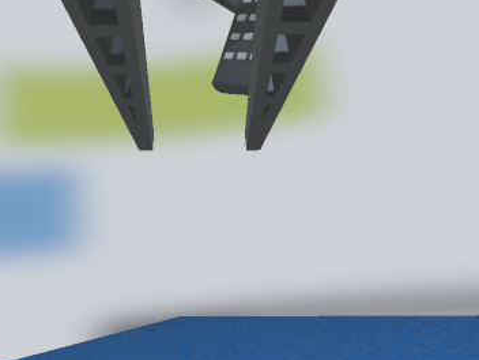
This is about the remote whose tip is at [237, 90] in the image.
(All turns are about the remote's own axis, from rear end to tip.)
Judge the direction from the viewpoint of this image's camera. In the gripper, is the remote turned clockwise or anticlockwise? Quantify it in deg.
Anticlockwise, 31.6°
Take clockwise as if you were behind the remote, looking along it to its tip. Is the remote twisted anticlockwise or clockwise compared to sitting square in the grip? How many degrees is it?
Clockwise, 31.6°
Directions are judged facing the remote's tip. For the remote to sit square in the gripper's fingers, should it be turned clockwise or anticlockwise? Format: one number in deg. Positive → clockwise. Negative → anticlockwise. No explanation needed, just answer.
31.6
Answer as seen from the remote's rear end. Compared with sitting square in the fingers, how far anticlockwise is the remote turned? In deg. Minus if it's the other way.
-31.6
